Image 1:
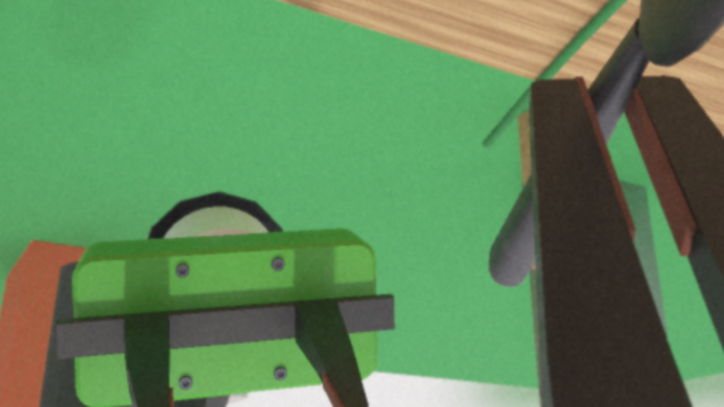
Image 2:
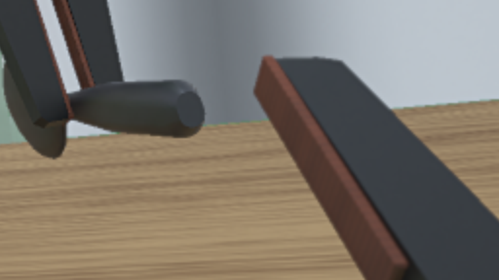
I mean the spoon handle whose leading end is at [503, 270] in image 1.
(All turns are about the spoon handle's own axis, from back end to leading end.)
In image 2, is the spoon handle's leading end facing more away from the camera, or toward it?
Toward
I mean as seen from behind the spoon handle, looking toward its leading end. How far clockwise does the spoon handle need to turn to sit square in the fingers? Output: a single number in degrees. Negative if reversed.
-9.9
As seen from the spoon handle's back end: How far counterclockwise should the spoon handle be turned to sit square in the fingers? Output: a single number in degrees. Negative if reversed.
9.9
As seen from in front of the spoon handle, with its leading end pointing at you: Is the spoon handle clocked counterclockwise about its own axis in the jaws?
Yes
